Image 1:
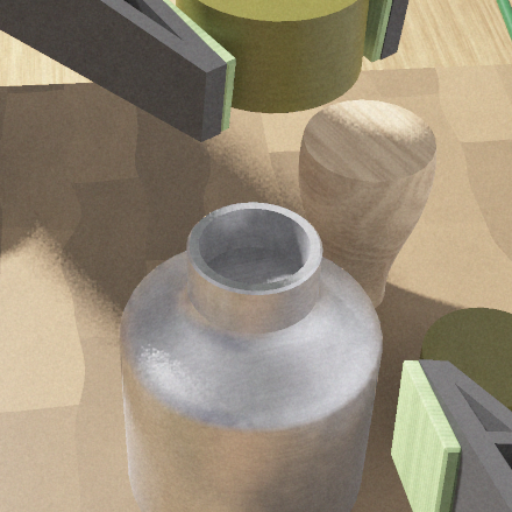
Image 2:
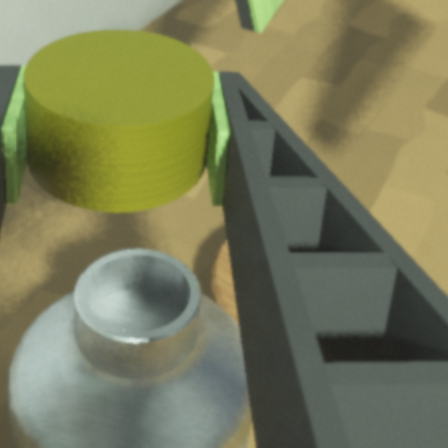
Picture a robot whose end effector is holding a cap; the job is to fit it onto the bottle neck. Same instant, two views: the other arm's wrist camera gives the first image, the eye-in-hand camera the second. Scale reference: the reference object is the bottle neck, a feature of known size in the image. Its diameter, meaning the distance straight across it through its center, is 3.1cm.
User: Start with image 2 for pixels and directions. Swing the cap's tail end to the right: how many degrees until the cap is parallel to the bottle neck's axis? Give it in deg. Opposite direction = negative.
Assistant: 0
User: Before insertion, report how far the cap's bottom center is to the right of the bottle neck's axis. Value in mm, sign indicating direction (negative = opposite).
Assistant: -5.8
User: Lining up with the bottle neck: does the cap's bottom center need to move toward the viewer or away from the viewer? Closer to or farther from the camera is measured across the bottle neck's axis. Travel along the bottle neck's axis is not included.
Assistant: away
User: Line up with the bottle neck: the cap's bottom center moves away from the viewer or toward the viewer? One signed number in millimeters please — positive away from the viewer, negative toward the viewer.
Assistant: +4.8
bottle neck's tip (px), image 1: (254, 245)
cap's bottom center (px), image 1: (269, 58)
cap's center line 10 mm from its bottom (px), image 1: (271, 15)
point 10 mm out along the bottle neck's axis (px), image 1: (256, 211)
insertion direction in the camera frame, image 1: [-0.04, 0.68, 0.73]
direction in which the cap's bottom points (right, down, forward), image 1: [-0.04, 0.68, 0.73]
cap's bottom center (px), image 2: (118, 155)
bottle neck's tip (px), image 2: (138, 291)
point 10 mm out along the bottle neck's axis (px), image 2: (140, 260)
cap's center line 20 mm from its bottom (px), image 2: (120, 74)
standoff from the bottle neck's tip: 44.3 mm
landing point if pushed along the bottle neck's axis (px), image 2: (113, 305)
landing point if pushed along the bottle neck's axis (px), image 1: (261, 223)
